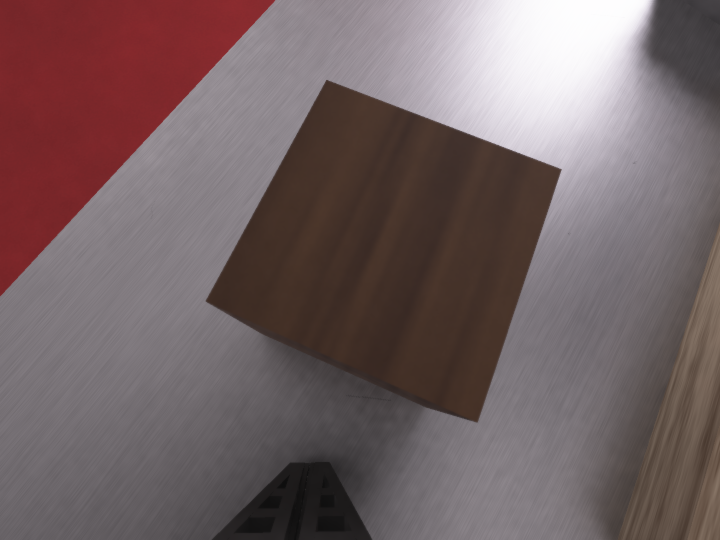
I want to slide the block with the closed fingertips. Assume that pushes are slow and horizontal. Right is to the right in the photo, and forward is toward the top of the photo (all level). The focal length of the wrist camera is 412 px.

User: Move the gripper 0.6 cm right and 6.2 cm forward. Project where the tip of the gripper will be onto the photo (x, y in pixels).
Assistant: [334, 267]

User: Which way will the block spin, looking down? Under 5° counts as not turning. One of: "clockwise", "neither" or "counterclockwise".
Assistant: clockwise
